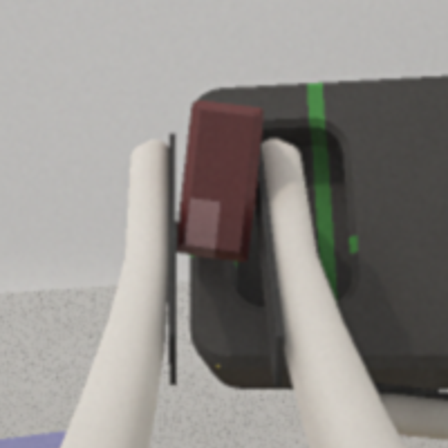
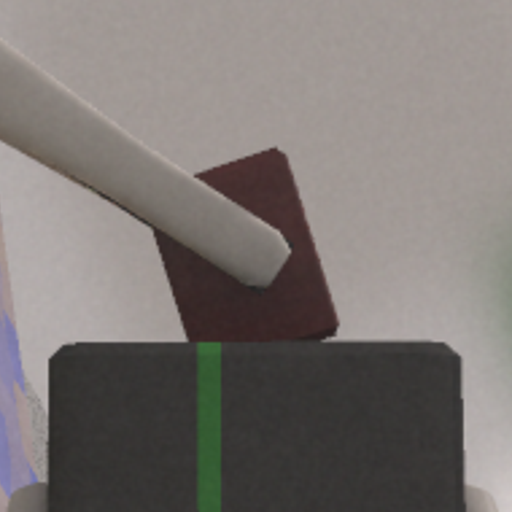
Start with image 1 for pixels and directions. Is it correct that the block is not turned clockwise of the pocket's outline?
No
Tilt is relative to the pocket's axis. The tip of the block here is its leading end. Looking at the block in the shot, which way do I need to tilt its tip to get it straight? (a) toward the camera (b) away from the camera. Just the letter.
a
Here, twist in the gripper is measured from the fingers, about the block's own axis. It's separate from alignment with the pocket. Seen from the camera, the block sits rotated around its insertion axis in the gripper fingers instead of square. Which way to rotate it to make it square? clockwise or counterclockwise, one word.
counterclockwise
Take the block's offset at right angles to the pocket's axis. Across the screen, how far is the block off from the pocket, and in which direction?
7.4 mm to the left
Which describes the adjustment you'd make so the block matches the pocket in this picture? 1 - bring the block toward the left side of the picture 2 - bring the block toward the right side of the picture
2
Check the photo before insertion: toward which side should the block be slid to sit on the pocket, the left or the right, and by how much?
The right, 7.4 mm
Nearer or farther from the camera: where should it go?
nearer
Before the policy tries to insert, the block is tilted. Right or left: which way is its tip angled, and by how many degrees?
Left, 4 degrees
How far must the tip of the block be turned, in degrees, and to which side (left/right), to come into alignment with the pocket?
4 degrees, right
